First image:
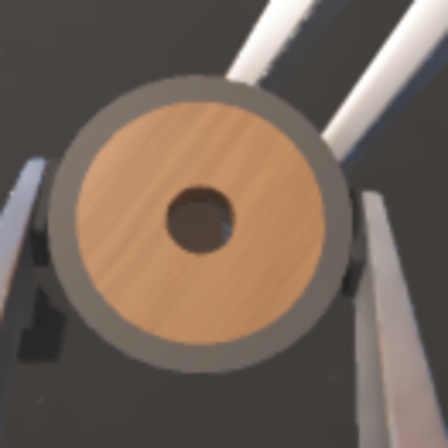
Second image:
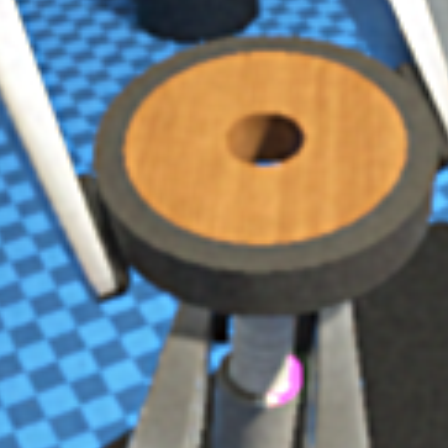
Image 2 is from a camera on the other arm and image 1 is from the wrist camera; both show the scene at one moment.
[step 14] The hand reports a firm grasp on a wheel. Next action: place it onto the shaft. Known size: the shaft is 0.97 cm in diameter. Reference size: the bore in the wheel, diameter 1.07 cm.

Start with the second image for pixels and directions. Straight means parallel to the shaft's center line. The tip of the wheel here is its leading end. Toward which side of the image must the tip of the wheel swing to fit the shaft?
Left

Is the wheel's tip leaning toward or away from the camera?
It's leaning away from the camera.

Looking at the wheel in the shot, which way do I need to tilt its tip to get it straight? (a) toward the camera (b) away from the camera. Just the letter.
a

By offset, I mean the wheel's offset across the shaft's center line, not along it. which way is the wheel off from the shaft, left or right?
left

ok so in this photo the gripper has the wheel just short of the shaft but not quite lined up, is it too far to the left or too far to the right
too far to the left

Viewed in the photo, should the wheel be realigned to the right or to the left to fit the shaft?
Right
